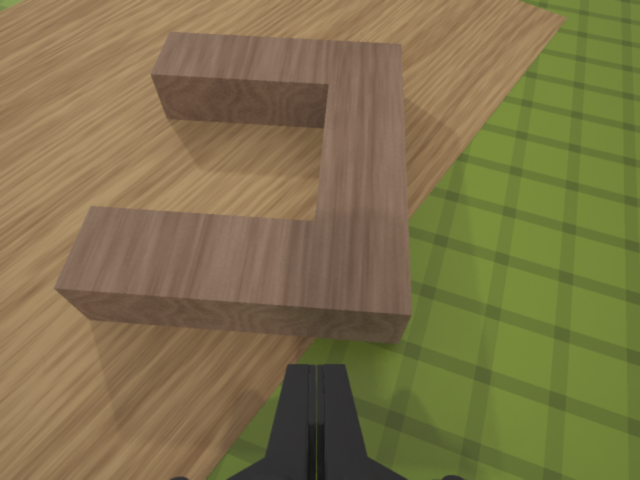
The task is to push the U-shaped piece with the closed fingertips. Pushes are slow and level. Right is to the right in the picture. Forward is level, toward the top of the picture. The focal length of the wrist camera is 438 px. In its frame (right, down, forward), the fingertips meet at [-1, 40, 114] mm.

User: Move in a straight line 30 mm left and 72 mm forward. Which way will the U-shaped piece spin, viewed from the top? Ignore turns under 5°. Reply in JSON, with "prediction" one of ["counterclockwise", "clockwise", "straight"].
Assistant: {"prediction": "clockwise"}

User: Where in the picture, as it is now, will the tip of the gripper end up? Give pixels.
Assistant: [231, 178]

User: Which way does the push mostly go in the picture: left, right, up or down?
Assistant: up
